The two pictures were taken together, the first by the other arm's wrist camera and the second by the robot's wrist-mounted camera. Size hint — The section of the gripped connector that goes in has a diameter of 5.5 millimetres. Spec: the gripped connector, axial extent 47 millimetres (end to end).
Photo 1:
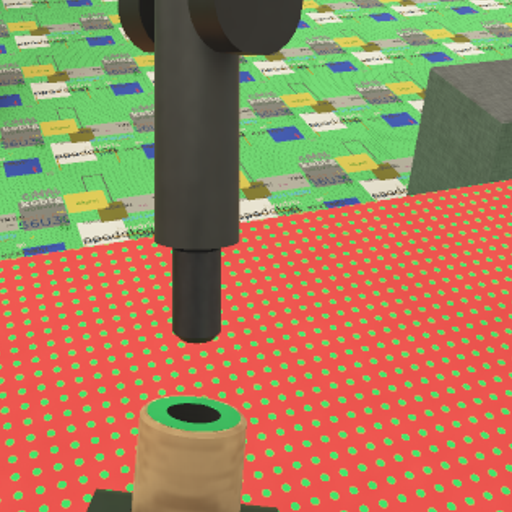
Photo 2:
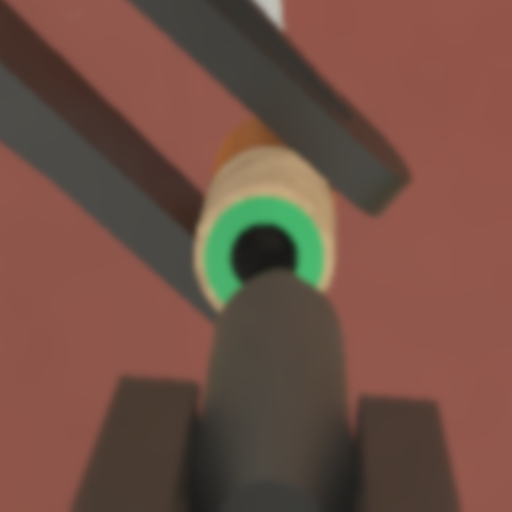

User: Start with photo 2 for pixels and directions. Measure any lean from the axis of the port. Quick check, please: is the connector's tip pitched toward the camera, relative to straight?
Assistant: No
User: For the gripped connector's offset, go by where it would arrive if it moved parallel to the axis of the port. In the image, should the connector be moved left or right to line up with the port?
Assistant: Left
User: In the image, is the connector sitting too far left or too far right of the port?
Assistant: Right
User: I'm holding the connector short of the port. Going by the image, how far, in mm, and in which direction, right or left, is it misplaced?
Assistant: 1.6 mm, right
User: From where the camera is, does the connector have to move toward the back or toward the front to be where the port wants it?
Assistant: front
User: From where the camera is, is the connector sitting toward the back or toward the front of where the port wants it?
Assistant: back
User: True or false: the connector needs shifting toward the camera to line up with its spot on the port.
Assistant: True
